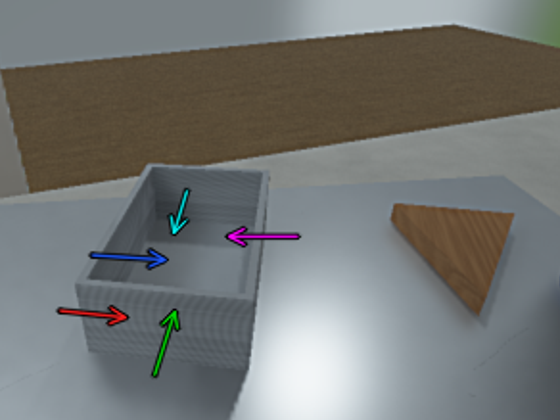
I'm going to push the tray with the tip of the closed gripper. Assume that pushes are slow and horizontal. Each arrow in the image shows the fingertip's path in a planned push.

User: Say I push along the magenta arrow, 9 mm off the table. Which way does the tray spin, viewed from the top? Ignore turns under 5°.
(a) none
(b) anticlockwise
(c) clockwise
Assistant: b
